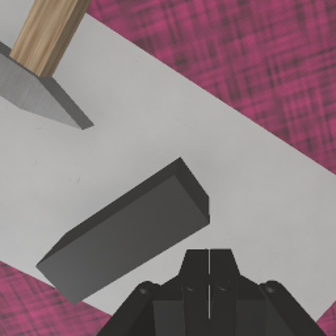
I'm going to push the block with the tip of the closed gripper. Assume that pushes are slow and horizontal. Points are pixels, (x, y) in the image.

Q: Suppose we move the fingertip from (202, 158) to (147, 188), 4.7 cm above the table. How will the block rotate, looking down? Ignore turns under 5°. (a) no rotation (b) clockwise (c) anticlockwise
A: c
